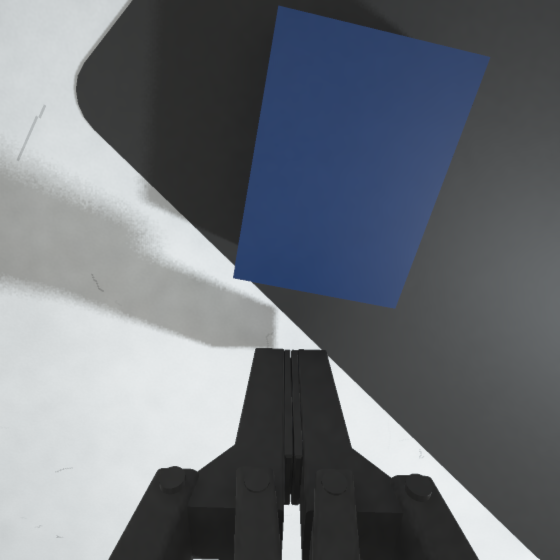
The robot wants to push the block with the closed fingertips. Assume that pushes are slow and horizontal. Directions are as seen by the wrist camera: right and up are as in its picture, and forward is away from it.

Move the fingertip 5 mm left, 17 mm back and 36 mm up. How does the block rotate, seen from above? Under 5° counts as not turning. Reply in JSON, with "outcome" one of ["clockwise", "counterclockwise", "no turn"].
{"outcome": "clockwise"}
